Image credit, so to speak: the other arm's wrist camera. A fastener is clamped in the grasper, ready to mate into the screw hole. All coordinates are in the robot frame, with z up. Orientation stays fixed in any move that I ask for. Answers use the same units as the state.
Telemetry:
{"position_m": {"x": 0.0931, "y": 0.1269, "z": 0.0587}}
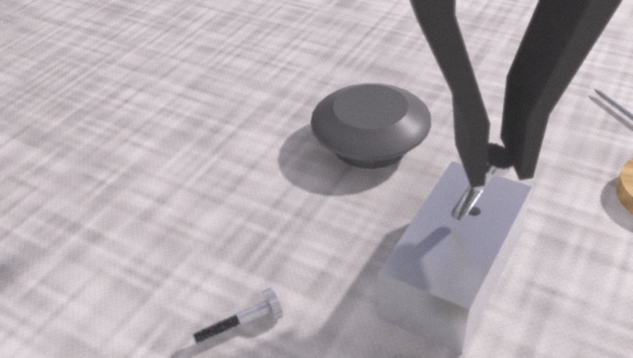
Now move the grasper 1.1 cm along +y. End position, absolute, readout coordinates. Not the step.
{"x": 0.0931, "y": 0.1379, "z": 0.0587}

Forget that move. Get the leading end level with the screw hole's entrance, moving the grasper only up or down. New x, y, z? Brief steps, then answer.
Now at {"x": 0.0931, "y": 0.1269, "z": 0.0587}
Move by {"x": 0.0000, "y": 0.0000, "z": -0.0049}
x: 0.0931 + 0.0000 = 0.0931
y: 0.1269 + 0.0000 = 0.1269
z: 0.0587 - 0.0049 = 0.0538
So: {"x": 0.0931, "y": 0.1269, "z": 0.0538}
